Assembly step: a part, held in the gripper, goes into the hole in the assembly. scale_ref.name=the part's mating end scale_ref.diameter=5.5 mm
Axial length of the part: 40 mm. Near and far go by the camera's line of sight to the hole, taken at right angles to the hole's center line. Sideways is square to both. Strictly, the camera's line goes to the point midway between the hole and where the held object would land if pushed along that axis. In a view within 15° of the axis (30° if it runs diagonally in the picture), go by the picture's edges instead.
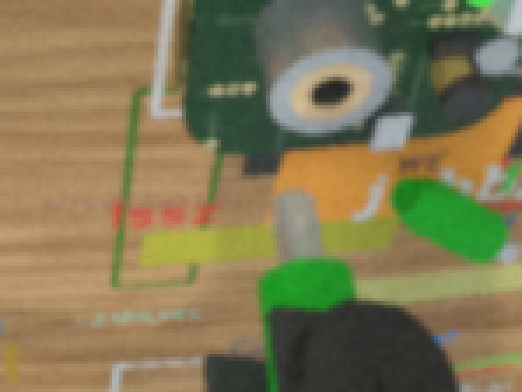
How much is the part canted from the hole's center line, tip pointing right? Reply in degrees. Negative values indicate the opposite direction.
+4
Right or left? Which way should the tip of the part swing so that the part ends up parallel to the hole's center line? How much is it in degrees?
4° left
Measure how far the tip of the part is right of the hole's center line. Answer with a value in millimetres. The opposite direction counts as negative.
-8
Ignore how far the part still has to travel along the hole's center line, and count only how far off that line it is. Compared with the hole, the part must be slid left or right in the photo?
Right
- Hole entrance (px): (331, 92)
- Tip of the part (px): (290, 196)
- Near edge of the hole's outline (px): (327, 78)
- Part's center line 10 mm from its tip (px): (303, 271)
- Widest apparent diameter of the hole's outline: 46 px
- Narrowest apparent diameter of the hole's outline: 28 px
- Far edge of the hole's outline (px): (334, 105)
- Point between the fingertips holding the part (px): (313, 340)
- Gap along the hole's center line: 16 mm
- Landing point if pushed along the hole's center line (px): (265, 97)
